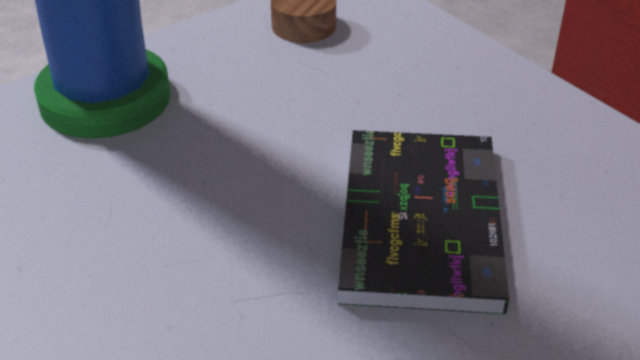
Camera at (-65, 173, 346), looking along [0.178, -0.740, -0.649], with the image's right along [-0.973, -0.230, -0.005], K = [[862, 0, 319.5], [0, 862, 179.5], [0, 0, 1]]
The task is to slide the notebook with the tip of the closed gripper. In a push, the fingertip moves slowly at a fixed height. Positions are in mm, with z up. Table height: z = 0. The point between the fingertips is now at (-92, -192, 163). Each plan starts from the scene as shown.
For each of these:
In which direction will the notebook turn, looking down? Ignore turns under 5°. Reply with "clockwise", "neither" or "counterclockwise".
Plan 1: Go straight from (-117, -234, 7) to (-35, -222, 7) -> counterclockwise
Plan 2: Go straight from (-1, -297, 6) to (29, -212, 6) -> counterclockwise
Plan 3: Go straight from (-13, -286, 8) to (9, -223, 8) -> counterclockwise
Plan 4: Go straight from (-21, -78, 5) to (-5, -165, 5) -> clockwise
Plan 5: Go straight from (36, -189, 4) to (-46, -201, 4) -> neither
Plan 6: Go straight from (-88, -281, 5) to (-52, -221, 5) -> counterclockwise
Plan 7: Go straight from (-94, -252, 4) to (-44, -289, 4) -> counterclockwise
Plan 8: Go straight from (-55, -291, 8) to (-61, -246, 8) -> clockwise
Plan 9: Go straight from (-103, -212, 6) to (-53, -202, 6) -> neither
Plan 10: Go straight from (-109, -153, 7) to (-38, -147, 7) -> clockwise
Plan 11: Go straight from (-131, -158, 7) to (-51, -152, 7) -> clockwise
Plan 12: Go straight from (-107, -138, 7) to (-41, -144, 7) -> clockwise
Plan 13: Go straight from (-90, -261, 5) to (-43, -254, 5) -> counterclockwise
